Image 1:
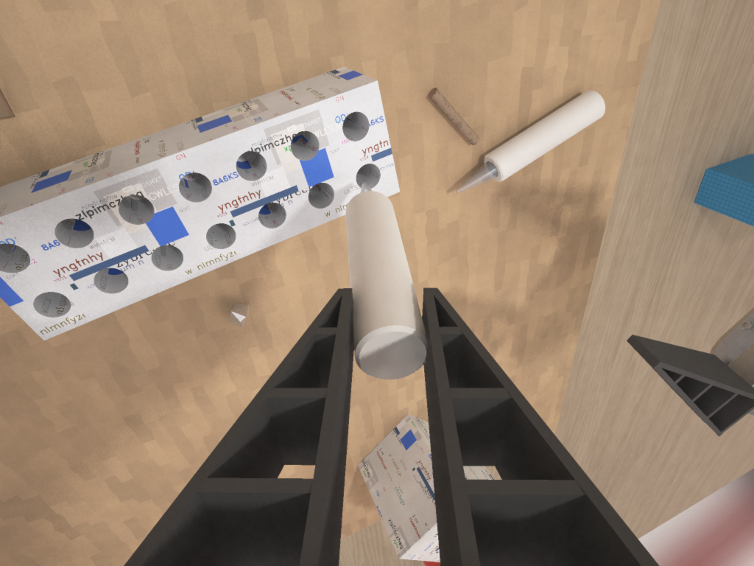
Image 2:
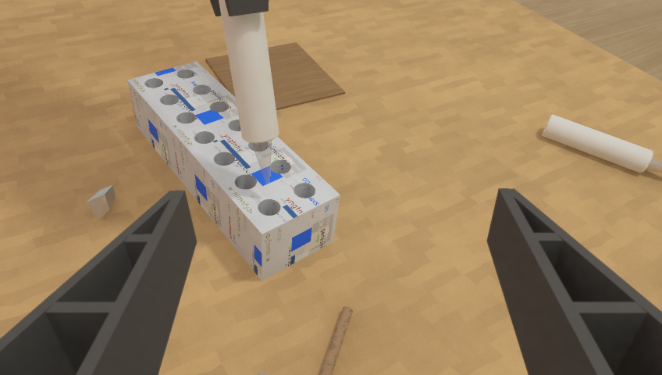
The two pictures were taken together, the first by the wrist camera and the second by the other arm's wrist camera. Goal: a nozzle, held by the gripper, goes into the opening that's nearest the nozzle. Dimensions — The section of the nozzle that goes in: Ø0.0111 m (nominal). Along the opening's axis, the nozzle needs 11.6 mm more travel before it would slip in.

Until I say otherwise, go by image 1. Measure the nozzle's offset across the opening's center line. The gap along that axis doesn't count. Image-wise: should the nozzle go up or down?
Down
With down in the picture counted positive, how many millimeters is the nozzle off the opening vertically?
-1.5 mm
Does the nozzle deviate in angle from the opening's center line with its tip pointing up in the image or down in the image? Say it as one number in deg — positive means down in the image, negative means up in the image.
-2
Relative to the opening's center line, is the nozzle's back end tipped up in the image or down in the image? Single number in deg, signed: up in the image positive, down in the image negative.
-2
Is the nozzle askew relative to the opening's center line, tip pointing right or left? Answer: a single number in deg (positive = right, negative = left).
18
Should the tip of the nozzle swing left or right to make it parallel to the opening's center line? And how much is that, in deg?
left, 18 deg
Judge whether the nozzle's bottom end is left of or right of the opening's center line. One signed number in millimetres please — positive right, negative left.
-6.4
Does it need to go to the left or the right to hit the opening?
right
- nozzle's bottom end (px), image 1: [365, 184]
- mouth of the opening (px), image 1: [368, 176]
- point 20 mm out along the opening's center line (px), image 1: [386, 192]
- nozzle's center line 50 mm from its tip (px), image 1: [374, 244]
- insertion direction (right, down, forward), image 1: [-0.40, -0.52, 0.76]
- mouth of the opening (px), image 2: [269, 207]
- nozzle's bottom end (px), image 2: [267, 182]
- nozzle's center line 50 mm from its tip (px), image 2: [253, 90]
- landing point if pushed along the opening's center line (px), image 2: [267, 198]
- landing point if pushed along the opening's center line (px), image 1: [355, 175]
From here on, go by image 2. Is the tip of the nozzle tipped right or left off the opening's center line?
right
